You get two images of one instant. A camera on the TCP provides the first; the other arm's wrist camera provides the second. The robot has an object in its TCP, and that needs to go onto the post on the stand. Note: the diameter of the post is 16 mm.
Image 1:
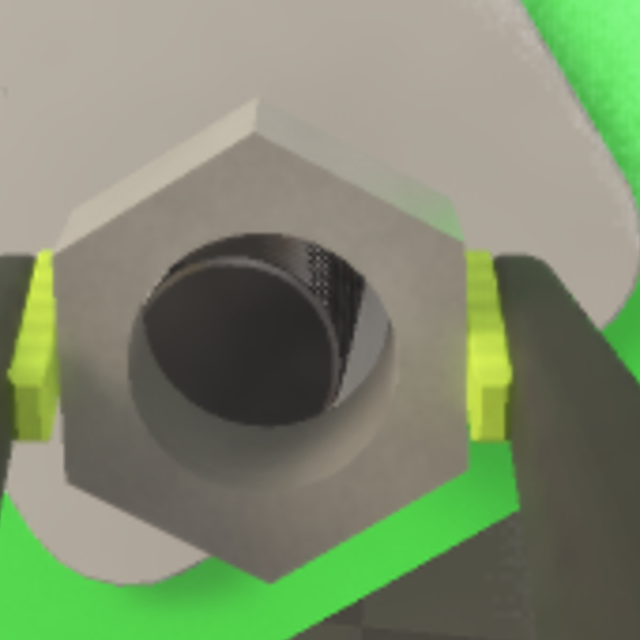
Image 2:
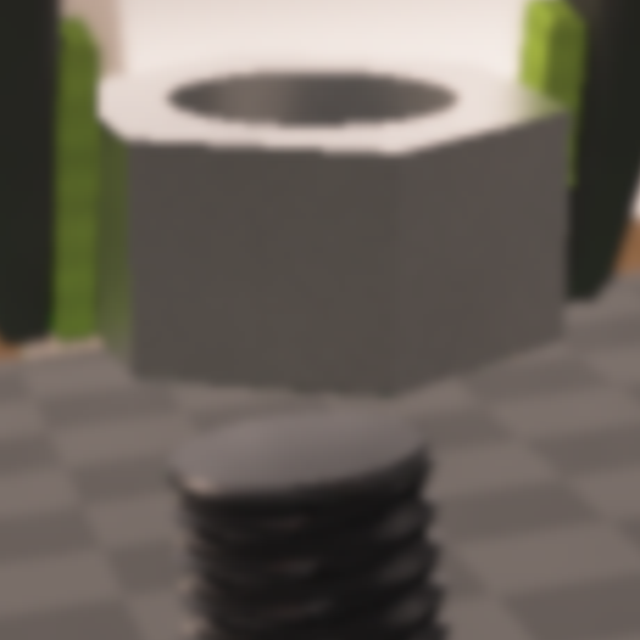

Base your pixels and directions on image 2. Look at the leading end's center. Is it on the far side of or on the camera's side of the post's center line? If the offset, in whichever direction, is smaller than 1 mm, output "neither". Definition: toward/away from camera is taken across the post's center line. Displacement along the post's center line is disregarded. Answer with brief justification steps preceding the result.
Image 2: leading end at (312, 327), post at (297, 447)
Image 1: leading end at (265, 309), post at (233, 363)
Let g be the gap along the axis, d the offset away from image 2's camera, and s the offset to the right in image 2
s ≈ 1.5 mm
In image 2 it looks 6.8 mm out along the axis: 0.96 g + 0.27 d = 6.8
In image 1 it looks -4.4 mm out along the axis: 0.24 g - 0.95 d - 0.21 s = -4.4
Solving: g = 5.5 mm, d = 5.7 mm
So: Far side
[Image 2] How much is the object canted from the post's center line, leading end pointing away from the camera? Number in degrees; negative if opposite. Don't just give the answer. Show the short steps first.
Leading end at (312, 327)
10 mm back along its center line: (312, 159)
If it were straight, that would be at (296, 158)
The difference has a component of 1.4 px towards the camera
At about 3.03 px/mm, that's 1.4 / 3.03 = 0.5 mm
Its back end leans asin(0.5 / 10) = 3° that way, so its leading end points away from the camera
So: +3
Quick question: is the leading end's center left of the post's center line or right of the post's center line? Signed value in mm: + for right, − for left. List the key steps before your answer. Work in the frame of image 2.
Leading end at (312, 327), post at (297, 447)
Gap along the axis ≈ 5.5 mm
Pushed straight on, it lands at (321, 418)
Its miss has a component of 26.5 px right
Scale that way ≈ 17.19 px/mm
Offset = 26.5 / 17.19 = 1.5 mm
So: +1.5
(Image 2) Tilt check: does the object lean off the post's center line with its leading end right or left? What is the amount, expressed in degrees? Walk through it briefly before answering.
Leading end at (312, 327)
10 mm back along its center line: (312, 159)
If it were straight, that would be at (296, 158)
The difference has a component of 16.0 px right
At about 17.32 px/mm, that's 16.0 / 17.32 = 0.9 mm
Its back end leans asin(0.9 / 10) = 5° that way, so its leading end points left
So: Left, 5°
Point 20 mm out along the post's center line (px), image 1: (198, 432)
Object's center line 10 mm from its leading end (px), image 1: (263, 349)
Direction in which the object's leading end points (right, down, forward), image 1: [0.00, -0.27, 0.96]
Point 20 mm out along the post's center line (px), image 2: (263, 99)
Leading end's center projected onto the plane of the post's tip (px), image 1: (273, 294)
